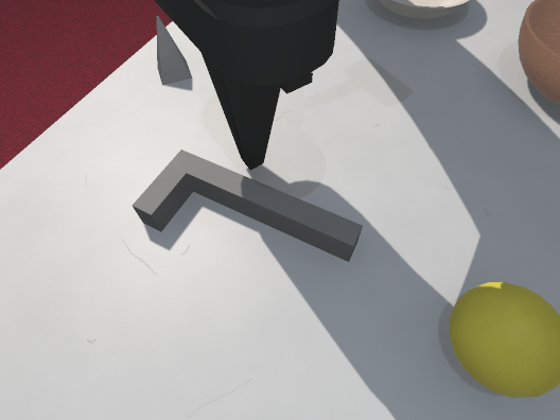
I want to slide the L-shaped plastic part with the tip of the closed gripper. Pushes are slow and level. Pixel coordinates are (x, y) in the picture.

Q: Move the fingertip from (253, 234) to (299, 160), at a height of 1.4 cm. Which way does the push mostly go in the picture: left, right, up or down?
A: up

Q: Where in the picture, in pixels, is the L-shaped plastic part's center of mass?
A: (240, 201)

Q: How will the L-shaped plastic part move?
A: It slides, and turns counterclockwise by about 45° (seen from above).
